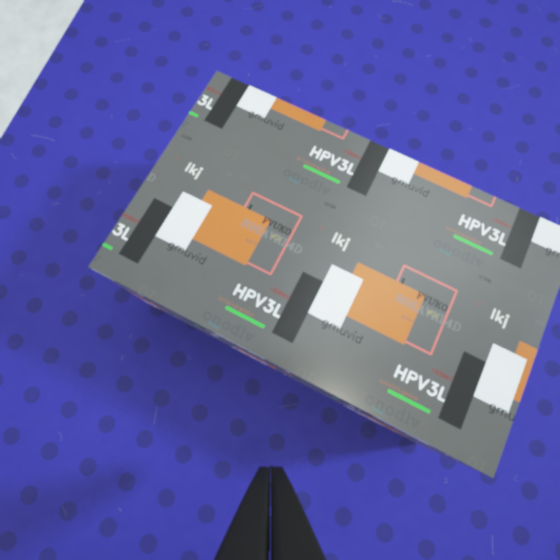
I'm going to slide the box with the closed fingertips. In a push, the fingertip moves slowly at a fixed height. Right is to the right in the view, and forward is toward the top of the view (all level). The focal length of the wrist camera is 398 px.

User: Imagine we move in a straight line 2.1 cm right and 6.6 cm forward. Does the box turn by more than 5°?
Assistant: No.

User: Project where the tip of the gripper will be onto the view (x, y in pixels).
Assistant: (322, 303)

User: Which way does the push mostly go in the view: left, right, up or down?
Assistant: up

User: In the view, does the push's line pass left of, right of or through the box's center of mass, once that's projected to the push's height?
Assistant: Through it
